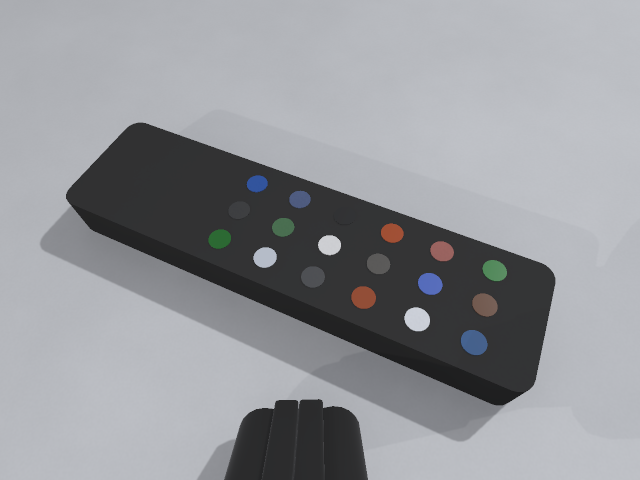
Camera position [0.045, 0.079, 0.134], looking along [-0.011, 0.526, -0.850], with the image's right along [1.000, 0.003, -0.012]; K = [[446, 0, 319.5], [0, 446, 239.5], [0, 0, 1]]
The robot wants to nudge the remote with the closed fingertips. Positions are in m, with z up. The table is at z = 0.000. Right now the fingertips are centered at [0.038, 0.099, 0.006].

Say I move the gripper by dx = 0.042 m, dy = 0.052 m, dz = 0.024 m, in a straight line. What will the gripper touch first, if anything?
The remote

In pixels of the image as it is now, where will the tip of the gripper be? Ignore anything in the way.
[447, 217]

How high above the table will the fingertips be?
0.030 m

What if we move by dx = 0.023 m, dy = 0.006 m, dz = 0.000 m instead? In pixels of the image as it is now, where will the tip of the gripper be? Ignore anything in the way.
[383, 405]

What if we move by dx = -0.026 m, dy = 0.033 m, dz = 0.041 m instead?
[182, 247]

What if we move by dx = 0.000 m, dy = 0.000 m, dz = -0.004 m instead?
[300, 432]

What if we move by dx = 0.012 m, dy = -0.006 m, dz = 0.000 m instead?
[346, 452]
